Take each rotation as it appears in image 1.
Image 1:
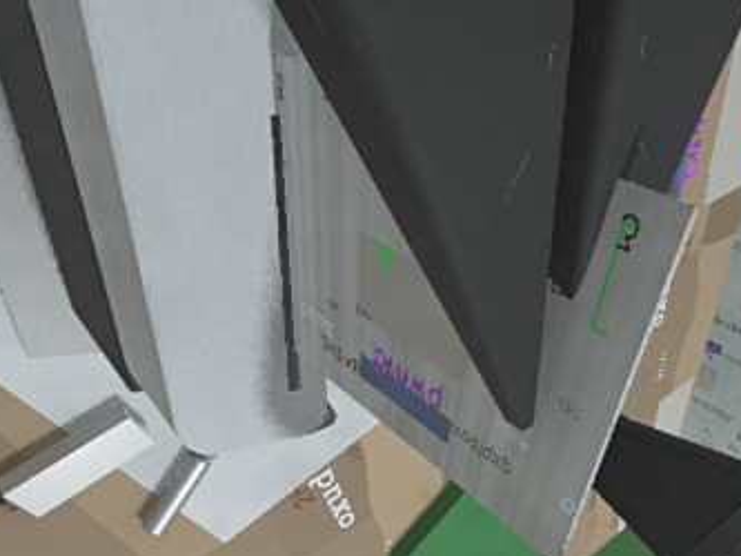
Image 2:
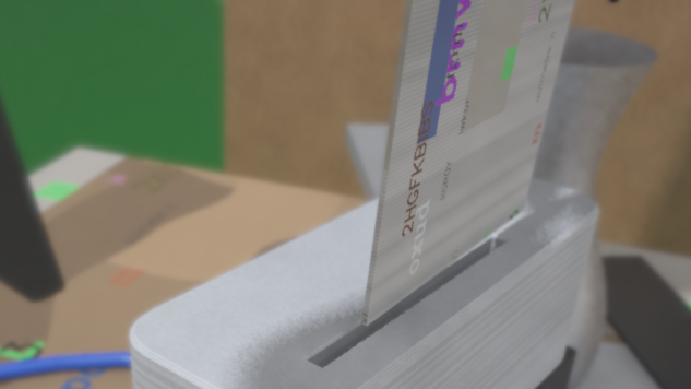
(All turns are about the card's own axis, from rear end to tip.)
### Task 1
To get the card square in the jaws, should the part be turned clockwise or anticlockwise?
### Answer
anticlockwise
